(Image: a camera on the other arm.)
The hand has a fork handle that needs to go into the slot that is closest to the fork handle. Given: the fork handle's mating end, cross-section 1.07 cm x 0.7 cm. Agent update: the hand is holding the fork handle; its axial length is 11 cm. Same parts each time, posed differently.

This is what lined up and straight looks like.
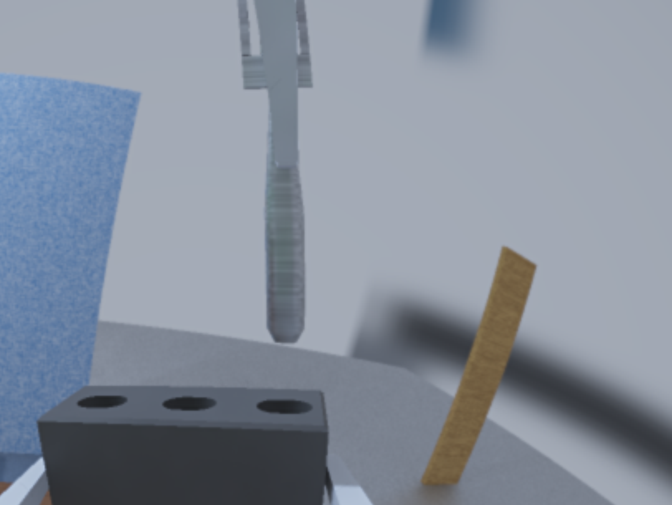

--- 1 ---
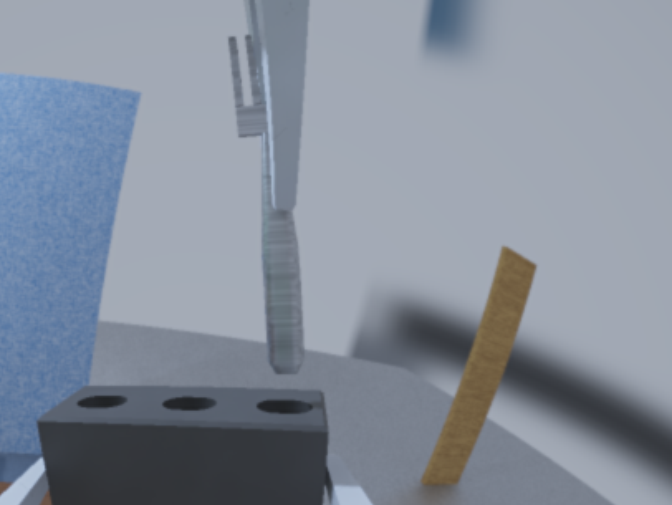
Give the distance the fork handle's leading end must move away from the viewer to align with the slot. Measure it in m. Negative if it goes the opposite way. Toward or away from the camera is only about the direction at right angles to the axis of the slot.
-0.0016
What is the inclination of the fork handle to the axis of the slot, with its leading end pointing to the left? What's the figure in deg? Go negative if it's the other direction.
-2.9
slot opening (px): [284, 406]
